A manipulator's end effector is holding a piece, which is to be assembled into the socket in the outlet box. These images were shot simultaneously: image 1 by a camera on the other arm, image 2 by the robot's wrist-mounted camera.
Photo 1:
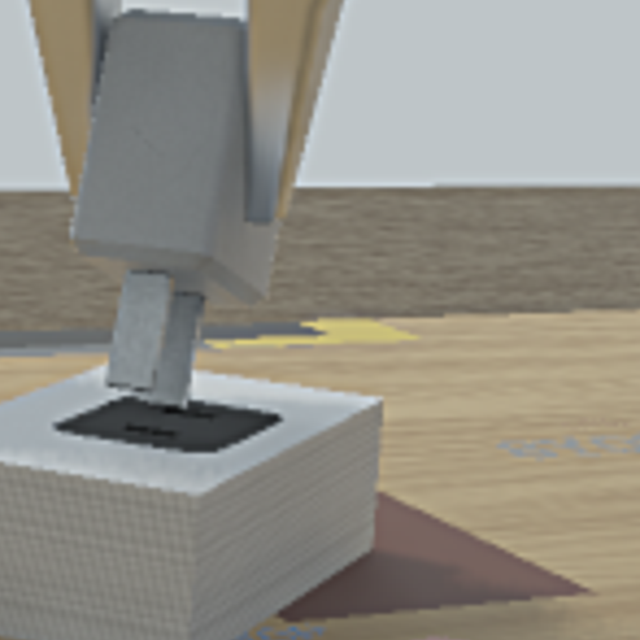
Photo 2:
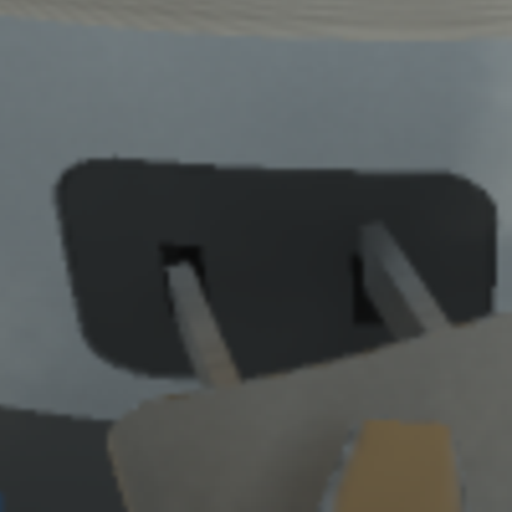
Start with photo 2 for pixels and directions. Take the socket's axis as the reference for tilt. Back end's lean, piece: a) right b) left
a

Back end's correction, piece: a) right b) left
b

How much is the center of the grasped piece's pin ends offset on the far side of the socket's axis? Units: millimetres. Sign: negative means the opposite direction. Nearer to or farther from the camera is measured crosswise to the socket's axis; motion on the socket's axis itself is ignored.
-4

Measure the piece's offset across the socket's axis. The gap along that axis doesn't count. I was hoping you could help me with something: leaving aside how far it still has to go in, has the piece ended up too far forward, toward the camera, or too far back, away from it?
forward

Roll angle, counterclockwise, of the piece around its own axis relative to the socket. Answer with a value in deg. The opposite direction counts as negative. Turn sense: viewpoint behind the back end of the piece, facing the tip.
1.9
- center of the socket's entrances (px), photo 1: [170, 422]
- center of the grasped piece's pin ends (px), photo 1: [145, 398]
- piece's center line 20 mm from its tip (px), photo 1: [173, 249]
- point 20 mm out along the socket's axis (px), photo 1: [180, 269]
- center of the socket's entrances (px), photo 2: [279, 287]
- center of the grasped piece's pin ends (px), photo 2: [278, 274]
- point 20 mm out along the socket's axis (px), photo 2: [266, 511]
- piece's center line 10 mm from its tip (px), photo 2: [332, 376]
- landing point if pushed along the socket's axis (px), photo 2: [280, 249]
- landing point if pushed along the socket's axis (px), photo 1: [144, 417]
